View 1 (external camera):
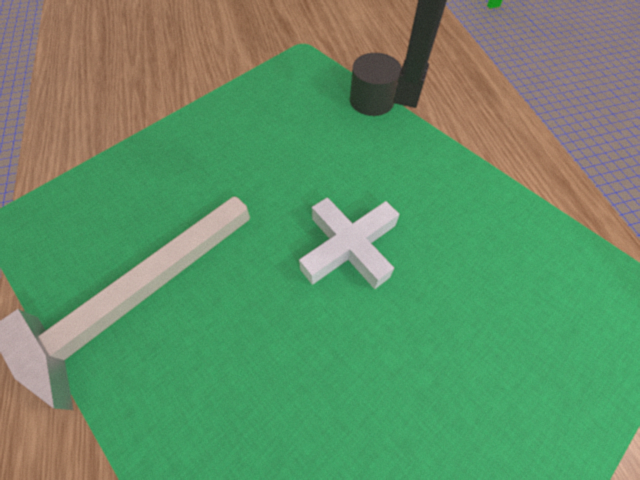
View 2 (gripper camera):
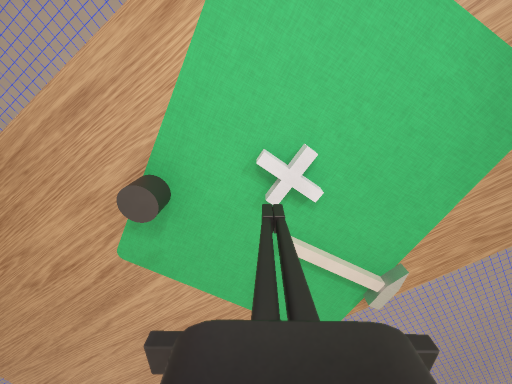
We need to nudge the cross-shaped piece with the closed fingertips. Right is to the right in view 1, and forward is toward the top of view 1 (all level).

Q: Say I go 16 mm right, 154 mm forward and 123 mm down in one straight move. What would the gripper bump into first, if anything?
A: The cylinder
